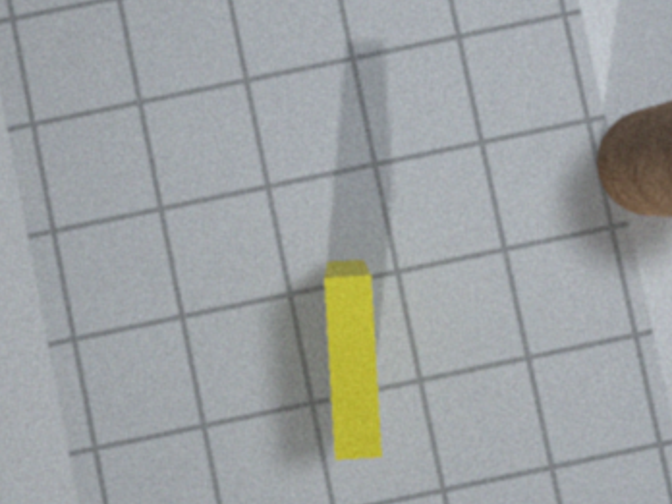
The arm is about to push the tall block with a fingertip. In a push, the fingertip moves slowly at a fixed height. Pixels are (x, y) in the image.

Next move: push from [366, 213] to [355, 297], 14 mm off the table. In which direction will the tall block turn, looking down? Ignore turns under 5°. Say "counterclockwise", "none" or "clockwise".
none
